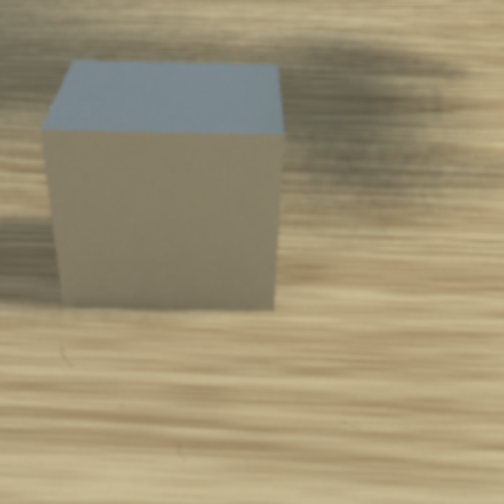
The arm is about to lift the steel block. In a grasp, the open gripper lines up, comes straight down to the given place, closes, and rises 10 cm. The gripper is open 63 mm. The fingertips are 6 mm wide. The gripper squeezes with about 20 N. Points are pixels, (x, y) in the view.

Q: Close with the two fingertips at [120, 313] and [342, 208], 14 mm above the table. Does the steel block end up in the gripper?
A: No.
